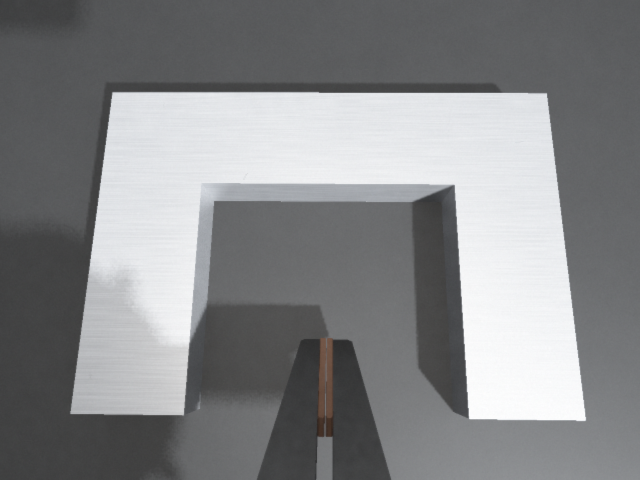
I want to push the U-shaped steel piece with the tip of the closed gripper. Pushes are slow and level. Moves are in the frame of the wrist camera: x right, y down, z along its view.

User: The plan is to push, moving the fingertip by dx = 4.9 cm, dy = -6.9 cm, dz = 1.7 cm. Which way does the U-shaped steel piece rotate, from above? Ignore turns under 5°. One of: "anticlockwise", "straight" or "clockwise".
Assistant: anticlockwise

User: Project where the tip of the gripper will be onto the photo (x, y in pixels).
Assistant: (488, 106)

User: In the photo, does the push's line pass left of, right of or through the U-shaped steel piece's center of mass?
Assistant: Right of it
